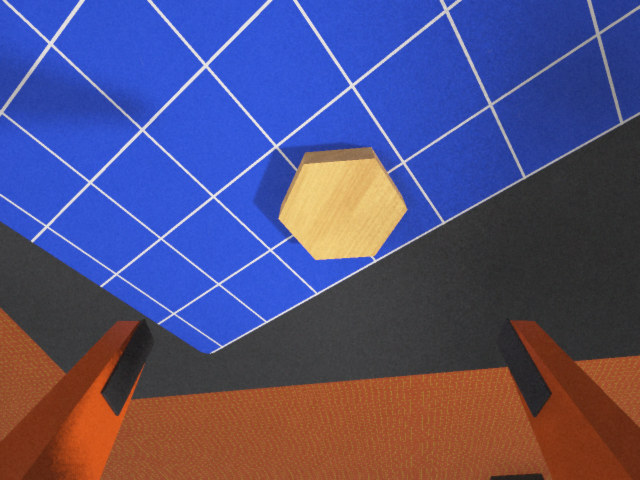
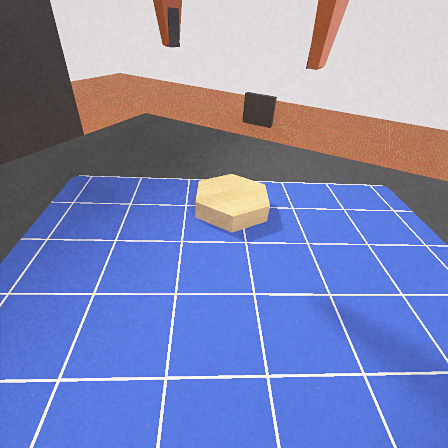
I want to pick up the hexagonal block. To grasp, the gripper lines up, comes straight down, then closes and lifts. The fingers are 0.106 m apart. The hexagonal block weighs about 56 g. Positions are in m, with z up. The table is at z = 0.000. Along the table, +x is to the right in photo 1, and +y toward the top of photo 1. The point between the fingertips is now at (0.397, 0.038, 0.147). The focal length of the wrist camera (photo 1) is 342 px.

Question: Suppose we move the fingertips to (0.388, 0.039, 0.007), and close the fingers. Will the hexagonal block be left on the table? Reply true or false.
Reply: true

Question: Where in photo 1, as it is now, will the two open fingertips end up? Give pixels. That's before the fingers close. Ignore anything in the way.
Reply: (227, 154) and (394, 153)

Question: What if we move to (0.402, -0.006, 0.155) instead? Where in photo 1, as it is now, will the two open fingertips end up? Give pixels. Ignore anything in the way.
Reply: (189, 429) and (487, 430)

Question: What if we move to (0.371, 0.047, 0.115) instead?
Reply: (108, 243) and (399, 242)

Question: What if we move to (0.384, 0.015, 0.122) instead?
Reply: (159, 318) and (423, 318)
